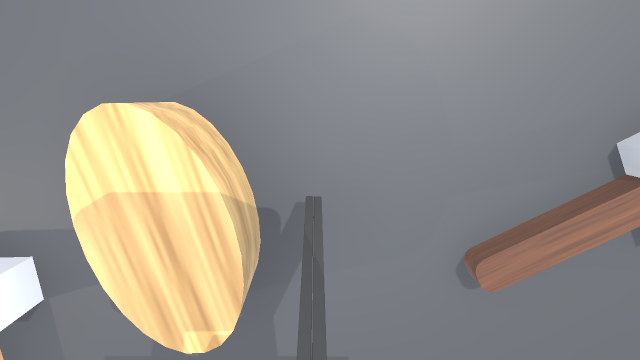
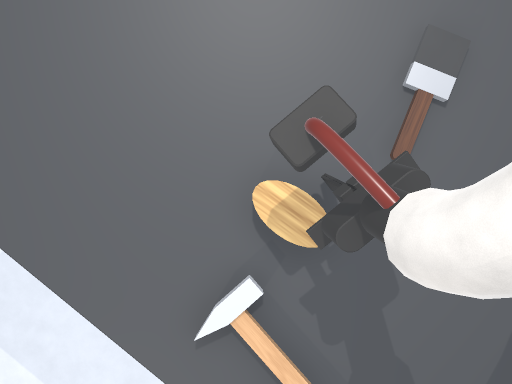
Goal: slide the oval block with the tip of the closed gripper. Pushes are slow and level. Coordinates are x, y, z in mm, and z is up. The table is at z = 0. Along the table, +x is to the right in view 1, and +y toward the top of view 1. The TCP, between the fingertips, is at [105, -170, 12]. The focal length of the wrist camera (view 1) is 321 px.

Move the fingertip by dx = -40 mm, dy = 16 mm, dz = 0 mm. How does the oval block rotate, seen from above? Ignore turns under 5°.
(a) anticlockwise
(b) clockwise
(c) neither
a
